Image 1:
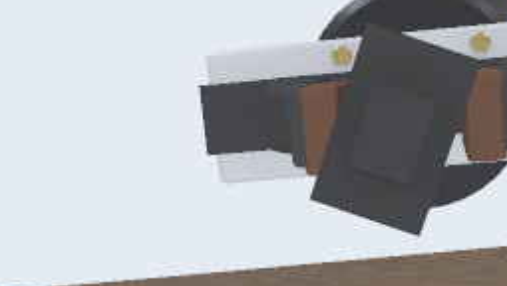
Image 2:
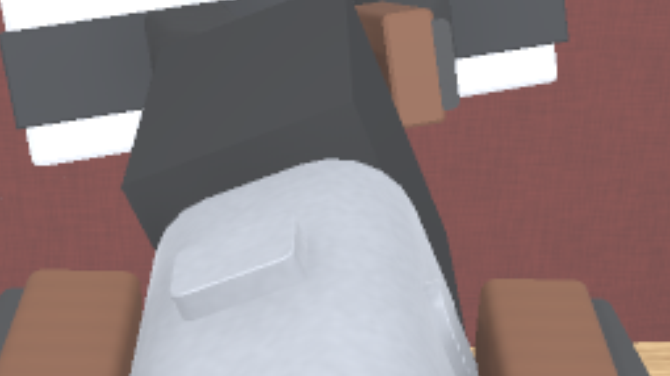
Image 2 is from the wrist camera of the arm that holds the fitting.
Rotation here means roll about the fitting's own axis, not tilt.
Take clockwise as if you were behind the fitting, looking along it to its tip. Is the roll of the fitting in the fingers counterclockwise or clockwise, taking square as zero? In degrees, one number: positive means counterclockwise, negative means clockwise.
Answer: 24
